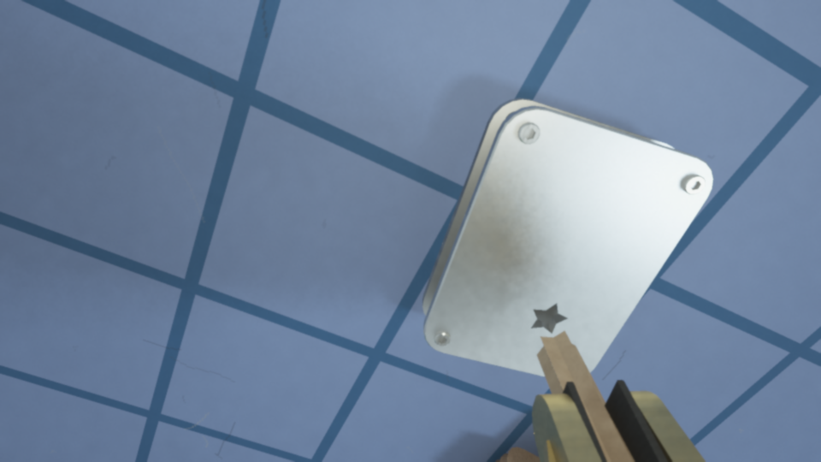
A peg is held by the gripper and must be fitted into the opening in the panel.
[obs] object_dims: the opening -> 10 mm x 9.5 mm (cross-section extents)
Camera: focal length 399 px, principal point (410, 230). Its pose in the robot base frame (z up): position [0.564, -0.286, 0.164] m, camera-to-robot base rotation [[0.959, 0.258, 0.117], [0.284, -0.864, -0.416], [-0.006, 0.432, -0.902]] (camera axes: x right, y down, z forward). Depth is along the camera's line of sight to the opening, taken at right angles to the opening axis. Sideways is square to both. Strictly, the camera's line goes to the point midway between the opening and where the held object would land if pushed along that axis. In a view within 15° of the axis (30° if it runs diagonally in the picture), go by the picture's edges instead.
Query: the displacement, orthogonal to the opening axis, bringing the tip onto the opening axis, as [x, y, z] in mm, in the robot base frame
[3.3, -1.5, 0.0]
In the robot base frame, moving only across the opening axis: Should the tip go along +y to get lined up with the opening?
No
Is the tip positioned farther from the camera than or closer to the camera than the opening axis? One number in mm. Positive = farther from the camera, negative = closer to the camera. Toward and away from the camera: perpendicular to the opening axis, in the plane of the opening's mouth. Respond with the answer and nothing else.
-3.4
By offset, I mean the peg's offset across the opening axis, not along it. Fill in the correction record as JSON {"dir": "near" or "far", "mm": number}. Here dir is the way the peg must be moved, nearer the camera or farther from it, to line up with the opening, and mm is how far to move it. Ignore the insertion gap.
{"dir": "far", "mm": 3.4}
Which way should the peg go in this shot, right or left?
It should go right.
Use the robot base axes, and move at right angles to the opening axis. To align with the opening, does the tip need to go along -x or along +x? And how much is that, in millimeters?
+x, 3.3 mm
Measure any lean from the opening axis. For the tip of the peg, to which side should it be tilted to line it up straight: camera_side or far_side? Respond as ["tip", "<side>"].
["tip", "far_side"]
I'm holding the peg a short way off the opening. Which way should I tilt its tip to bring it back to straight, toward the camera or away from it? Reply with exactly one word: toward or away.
away
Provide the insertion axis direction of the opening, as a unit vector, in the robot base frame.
[0.00, 0.00, -1.00]
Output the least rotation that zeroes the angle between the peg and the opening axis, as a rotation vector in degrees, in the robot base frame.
[-1, -1, 0]
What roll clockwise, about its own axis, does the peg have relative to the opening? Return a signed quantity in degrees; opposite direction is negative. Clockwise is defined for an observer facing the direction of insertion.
1.5
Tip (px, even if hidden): (554, 343)
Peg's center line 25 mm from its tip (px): (601, 446)
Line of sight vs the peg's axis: 46.2 degrees
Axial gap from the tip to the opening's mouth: 12.1 mm
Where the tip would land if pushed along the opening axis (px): (539, 311)
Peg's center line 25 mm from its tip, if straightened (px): (600, 443)
